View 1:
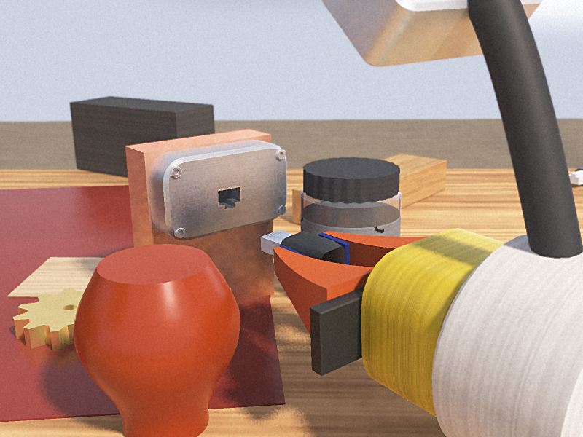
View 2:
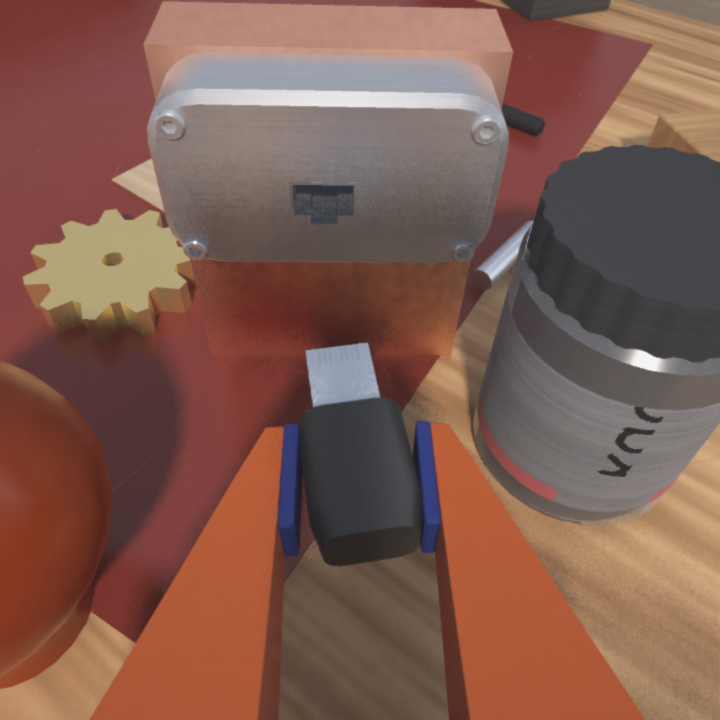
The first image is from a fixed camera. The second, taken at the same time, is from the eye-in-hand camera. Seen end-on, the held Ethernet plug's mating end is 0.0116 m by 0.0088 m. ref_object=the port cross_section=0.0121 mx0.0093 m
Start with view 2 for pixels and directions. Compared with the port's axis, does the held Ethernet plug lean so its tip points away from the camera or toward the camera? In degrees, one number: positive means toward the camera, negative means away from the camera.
1
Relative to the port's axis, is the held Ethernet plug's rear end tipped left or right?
right
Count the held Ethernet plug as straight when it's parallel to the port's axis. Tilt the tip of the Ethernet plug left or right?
Right
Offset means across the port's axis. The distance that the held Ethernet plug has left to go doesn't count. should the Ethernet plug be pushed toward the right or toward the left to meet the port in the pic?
toward the left
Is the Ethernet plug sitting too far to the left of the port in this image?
No
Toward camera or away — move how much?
14.7 mm toward the camera.
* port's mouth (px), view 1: (229, 196)
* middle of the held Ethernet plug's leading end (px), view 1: (270, 240)
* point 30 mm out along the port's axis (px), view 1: (265, 210)
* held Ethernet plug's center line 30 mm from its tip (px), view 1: (318, 257)
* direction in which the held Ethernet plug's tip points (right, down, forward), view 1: [-0.71, -0.22, 0.67]
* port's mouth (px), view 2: (323, 200)
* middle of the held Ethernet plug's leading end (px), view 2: (337, 357)
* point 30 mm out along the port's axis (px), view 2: (320, 304)
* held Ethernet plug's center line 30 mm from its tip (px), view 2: (363, 499)
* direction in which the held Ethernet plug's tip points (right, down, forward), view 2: [-0.16, -0.76, 0.63]
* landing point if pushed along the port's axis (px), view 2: (337, 257)
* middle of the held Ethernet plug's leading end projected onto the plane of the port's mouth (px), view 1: (235, 224)
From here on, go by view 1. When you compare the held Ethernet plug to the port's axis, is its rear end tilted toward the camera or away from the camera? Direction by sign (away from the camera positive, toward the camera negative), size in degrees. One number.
7
